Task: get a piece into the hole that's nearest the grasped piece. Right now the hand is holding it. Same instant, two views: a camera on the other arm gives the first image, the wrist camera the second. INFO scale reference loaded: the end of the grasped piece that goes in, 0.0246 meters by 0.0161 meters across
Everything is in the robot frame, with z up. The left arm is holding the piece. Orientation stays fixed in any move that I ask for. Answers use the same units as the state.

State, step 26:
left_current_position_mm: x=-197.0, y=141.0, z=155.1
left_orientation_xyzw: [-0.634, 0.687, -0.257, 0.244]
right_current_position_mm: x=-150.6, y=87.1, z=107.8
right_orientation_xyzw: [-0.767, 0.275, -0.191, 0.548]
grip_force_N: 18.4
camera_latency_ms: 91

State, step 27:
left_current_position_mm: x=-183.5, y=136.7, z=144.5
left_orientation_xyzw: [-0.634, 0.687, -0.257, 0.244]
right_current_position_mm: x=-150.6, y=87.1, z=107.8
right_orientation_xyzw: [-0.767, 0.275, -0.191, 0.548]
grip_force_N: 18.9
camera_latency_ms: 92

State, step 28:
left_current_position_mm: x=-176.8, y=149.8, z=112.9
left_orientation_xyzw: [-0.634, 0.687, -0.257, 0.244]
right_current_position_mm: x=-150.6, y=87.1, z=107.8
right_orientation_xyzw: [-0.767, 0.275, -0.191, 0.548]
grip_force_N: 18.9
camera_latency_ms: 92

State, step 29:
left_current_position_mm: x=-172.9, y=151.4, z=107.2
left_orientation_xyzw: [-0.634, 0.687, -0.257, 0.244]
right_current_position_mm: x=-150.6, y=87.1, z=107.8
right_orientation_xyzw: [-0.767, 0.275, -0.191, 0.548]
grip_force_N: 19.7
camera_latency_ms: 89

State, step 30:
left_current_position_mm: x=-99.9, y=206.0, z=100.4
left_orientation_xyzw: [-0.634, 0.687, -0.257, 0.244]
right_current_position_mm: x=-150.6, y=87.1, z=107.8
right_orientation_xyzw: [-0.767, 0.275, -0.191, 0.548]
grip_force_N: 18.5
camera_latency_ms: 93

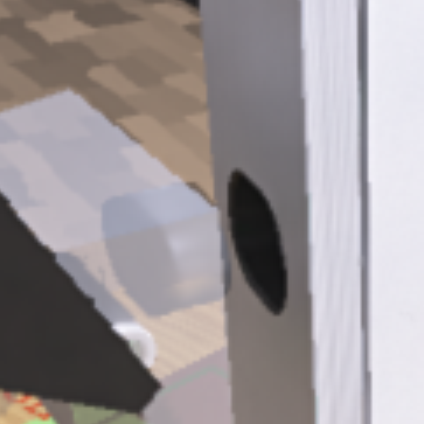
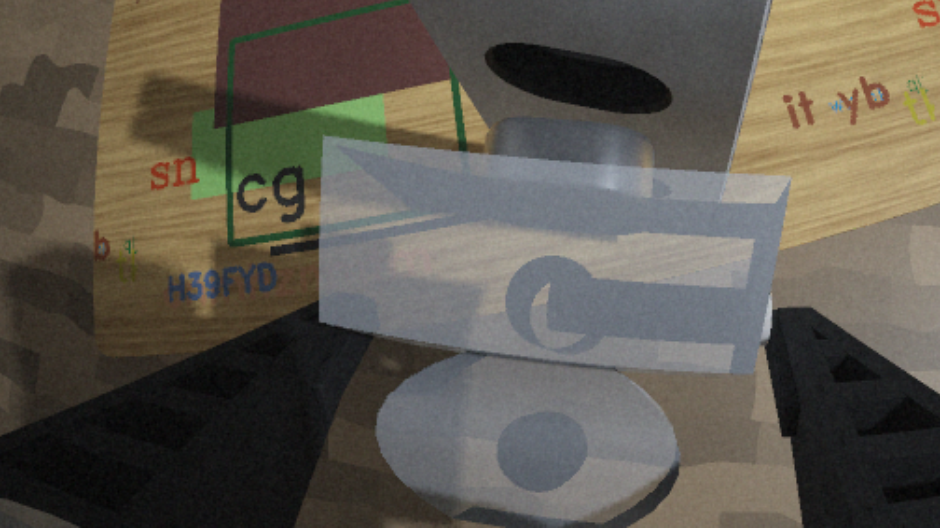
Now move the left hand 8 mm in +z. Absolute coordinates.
x=-99.9, y=206.0, z=108.4

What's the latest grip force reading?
18.5 N
